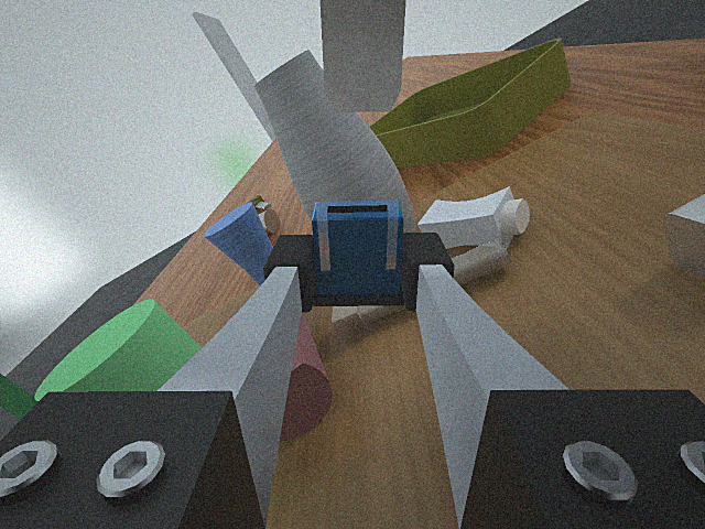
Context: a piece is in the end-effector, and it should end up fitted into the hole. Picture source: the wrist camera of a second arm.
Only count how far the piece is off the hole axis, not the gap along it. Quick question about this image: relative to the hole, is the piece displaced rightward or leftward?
It's displaced rightward.
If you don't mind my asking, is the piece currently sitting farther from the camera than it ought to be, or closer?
closer
